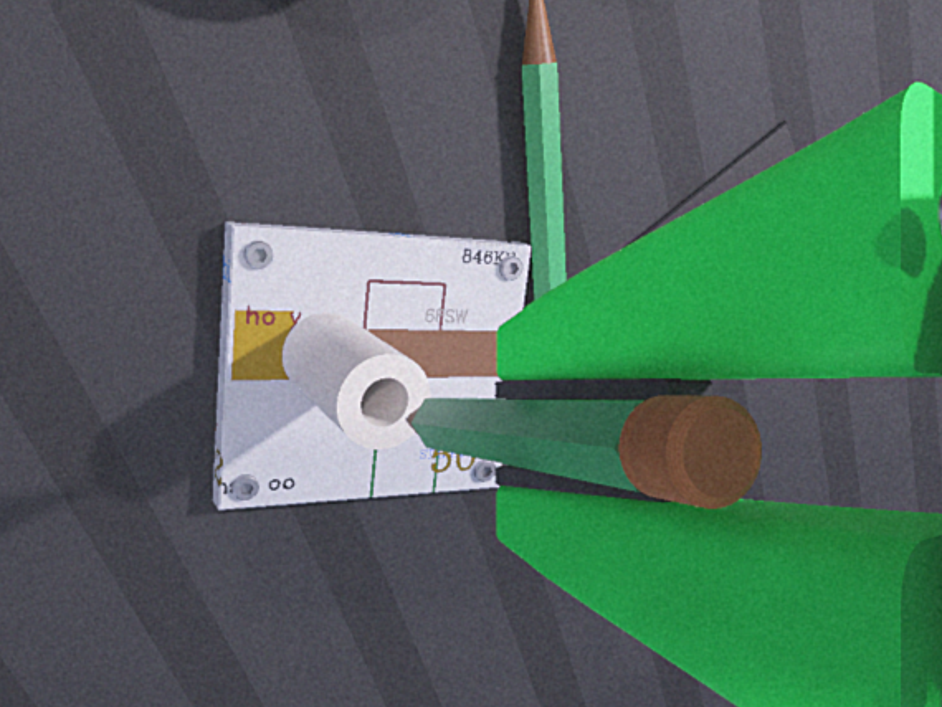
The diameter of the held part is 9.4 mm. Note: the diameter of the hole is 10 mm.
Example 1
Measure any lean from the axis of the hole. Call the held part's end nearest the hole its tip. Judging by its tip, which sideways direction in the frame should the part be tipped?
Left
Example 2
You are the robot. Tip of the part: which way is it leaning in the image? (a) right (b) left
a
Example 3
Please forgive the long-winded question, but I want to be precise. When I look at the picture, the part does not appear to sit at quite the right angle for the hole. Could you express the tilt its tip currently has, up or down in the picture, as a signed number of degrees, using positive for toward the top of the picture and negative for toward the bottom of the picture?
-18°
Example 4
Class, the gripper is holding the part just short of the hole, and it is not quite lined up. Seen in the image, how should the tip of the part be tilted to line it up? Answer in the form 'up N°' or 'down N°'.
up 18°
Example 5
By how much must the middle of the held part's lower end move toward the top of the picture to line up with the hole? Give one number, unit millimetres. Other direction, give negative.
0.0
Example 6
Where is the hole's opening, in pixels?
(384, 402)
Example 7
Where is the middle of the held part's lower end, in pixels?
(407, 418)
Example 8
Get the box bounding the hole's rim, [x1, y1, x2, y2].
[360, 377, 408, 426]
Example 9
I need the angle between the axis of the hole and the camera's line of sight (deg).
28
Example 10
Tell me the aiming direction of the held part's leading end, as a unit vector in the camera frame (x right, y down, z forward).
[-0.35, 0.00, 0.94]
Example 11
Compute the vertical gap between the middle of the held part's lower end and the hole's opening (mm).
10.3
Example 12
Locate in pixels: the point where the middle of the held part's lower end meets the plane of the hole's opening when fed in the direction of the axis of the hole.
(386, 402)
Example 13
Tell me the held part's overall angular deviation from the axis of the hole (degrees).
19
